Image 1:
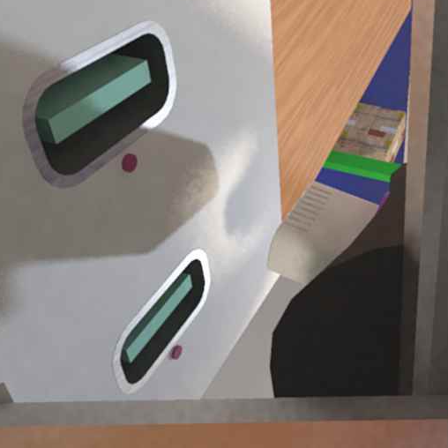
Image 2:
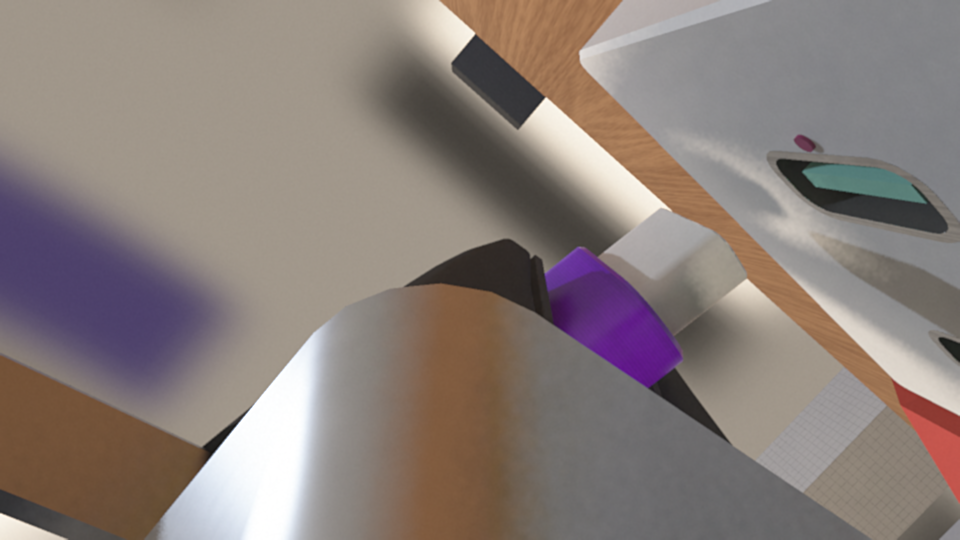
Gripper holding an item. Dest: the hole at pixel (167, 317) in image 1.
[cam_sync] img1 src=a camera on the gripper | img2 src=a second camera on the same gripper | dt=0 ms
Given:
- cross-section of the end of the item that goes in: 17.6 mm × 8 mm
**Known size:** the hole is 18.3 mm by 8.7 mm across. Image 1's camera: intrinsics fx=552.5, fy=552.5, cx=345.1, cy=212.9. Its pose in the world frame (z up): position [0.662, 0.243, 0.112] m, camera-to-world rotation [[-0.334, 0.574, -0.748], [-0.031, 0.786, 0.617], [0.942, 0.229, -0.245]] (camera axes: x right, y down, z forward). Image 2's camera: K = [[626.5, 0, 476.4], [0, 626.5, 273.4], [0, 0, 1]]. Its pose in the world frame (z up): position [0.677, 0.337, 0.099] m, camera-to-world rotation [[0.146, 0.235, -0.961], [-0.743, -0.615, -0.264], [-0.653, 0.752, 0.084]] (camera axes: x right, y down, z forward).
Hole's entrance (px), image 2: (851, 192)
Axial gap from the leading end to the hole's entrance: 8.6 mm
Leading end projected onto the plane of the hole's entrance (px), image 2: (747, 189)
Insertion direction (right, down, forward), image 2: [0.65, -0.75, -0.08]
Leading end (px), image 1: (291, 222)

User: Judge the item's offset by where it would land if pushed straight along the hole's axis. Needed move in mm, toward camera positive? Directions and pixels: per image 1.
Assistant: 11.8 mm

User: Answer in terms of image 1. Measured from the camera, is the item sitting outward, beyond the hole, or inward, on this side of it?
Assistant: Outward

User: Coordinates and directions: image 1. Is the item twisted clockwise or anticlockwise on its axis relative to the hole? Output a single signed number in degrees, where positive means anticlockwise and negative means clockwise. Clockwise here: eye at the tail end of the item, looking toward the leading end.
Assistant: -5
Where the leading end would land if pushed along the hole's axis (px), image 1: (240, 210)
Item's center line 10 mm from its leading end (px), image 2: (639, 288)

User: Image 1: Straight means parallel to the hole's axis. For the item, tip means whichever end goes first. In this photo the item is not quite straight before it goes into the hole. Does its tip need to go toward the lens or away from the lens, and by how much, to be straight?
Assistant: Away from the lens, 8°

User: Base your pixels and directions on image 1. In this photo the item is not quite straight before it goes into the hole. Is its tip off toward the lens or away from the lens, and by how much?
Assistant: Toward the lens, 8°

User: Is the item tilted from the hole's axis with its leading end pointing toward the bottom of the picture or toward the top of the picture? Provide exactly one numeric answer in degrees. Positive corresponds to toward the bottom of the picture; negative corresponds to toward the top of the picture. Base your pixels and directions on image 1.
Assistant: -6

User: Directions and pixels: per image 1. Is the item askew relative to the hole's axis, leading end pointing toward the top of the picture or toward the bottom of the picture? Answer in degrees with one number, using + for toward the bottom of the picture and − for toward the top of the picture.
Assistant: -6

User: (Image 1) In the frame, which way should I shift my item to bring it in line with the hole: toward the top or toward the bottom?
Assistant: bottom

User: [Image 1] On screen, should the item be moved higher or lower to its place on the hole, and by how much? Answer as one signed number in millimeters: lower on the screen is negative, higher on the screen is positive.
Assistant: -17.5 mm
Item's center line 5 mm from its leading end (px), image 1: (321, 234)
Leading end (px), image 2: (701, 240)
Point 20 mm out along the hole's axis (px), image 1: (307, 362)

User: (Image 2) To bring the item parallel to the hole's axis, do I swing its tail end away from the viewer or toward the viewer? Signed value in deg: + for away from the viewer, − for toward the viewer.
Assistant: +4

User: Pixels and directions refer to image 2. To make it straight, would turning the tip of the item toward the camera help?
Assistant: Yes
